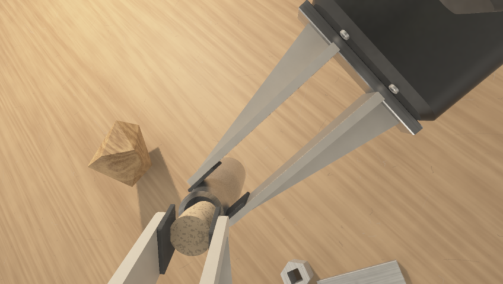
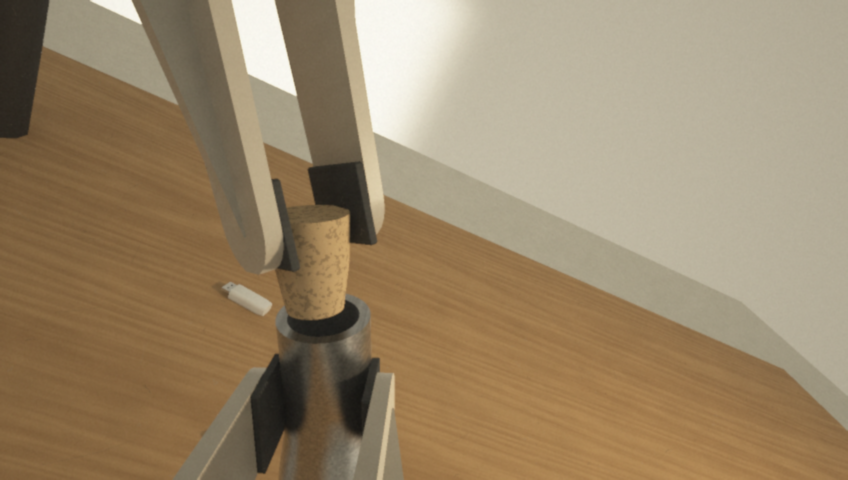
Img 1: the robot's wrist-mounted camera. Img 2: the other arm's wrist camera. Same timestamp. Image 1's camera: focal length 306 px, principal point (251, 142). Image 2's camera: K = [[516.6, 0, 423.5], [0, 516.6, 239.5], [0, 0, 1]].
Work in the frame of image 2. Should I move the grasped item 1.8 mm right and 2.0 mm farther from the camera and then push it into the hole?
Not yet. Swing the grasped item's back end 9 degrees closer to the camera, pivoting on its leading end. Then make that move, and slide it straight in.
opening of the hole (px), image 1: (200, 213)
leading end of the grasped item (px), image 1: (204, 214)
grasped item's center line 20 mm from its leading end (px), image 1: (192, 233)
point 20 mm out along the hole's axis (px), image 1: (192, 226)
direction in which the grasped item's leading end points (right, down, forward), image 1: [0.11, -0.17, 0.98]
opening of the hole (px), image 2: (323, 315)
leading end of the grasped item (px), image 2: (315, 307)
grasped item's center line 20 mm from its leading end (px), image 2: (309, 225)
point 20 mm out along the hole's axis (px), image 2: (318, 241)
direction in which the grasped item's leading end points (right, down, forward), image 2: [0.00, 0.96, 0.28]
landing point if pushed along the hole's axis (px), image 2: (316, 321)
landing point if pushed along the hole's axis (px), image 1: (206, 212)
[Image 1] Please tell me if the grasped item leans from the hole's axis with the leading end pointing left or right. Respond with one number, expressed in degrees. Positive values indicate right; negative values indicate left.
5
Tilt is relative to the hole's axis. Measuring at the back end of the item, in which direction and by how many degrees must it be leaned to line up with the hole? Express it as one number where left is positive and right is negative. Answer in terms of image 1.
-5°
